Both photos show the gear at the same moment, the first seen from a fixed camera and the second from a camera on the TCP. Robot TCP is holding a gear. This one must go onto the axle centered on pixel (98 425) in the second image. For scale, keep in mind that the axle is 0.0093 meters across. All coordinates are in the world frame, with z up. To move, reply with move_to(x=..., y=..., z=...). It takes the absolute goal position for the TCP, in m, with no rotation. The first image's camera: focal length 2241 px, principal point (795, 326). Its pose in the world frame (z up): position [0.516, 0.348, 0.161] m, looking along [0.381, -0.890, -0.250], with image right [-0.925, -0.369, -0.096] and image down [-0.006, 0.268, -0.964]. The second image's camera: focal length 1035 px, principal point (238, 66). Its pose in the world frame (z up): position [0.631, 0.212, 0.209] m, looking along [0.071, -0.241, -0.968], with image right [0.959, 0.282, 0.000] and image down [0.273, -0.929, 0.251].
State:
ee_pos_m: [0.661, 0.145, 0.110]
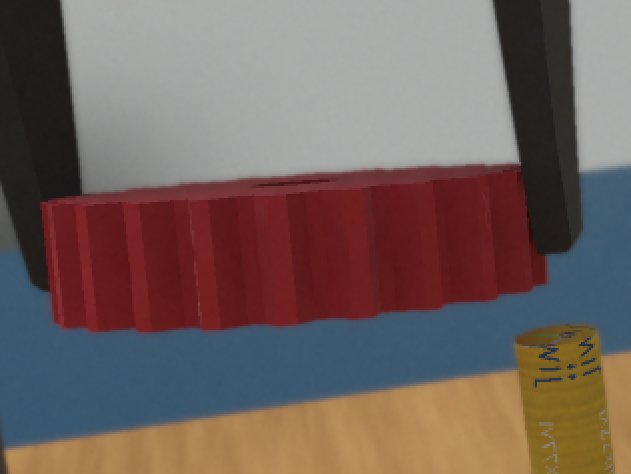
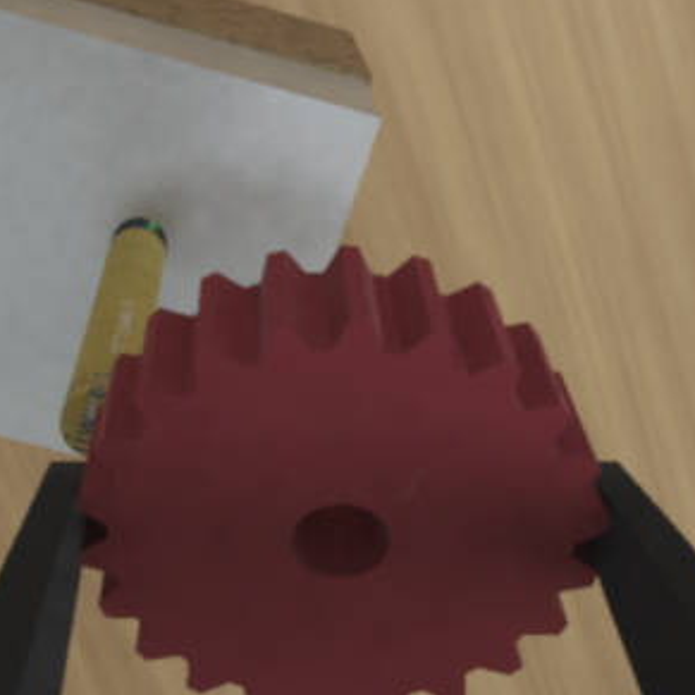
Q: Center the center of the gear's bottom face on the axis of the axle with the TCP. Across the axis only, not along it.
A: move_to(x=0.635, y=0.136, z=0.110)

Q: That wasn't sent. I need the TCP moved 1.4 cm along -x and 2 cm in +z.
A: move_to(x=0.647, y=0.145, z=0.130)
